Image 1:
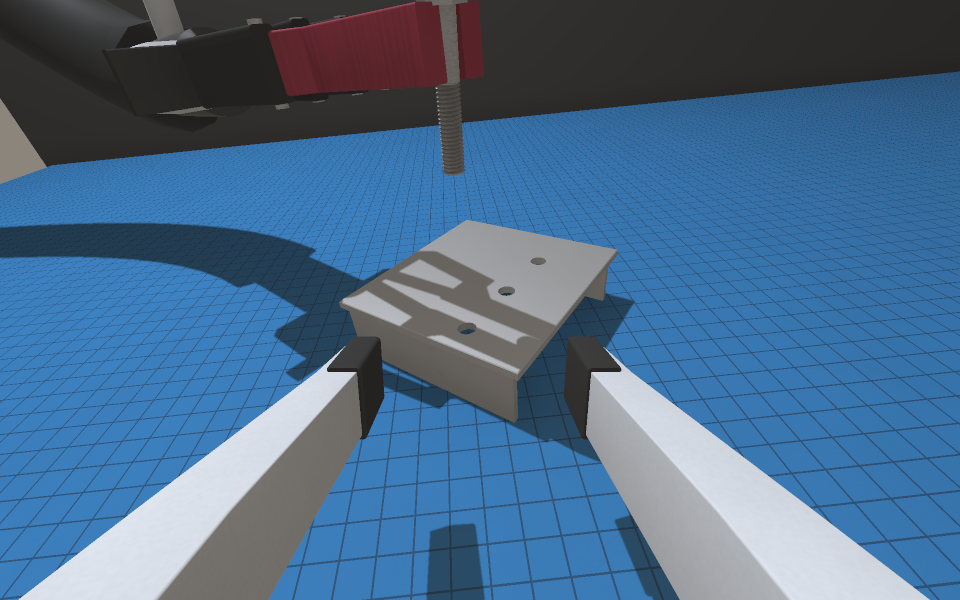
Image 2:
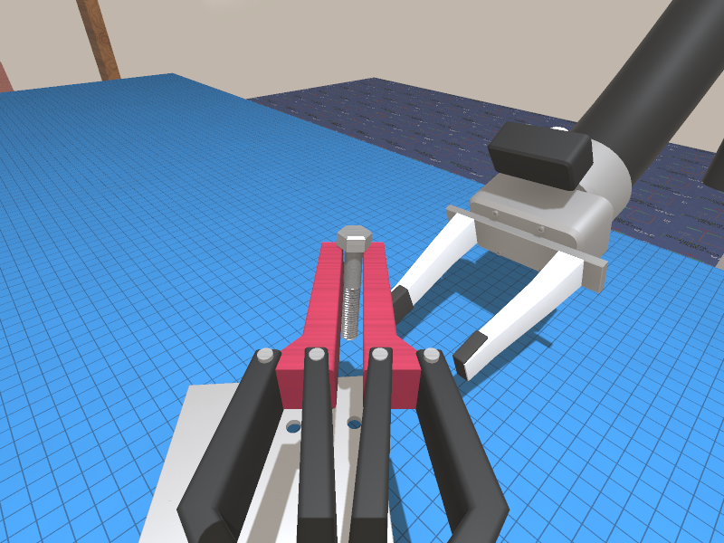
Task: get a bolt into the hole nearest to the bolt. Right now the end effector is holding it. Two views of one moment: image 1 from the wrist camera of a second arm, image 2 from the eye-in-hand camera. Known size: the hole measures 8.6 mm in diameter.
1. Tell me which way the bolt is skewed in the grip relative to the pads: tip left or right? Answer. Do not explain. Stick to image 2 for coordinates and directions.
left
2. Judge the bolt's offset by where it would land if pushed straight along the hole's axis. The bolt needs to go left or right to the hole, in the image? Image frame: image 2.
Right
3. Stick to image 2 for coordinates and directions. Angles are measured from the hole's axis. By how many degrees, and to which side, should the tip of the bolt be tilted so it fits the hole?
2° to the right
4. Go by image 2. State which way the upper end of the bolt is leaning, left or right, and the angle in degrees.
Right, 2 degrees
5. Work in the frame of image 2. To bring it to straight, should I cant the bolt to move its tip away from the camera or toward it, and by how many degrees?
Tip away from the camera, 5°
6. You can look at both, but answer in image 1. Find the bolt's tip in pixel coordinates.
[454, 171]
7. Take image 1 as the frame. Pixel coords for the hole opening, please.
[467, 328]
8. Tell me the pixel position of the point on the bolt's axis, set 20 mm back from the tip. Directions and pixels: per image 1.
[449, 110]
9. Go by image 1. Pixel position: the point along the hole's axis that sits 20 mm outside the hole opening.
[462, 290]
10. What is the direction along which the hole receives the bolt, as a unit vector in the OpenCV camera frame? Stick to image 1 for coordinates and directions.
[0.08, 0.81, 0.57]
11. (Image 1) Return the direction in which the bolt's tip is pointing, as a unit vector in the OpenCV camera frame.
[0.04, 0.76, 0.65]
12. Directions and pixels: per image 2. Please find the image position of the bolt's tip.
[349, 335]
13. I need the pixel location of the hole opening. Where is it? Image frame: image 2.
[354, 422]
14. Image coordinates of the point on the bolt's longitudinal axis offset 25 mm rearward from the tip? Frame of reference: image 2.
[351, 291]
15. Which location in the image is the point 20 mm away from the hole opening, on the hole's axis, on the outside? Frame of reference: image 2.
[354, 400]
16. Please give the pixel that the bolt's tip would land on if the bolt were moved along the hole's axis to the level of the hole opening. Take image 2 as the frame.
[349, 422]
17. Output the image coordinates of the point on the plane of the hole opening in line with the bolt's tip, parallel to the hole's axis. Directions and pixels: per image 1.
[470, 325]
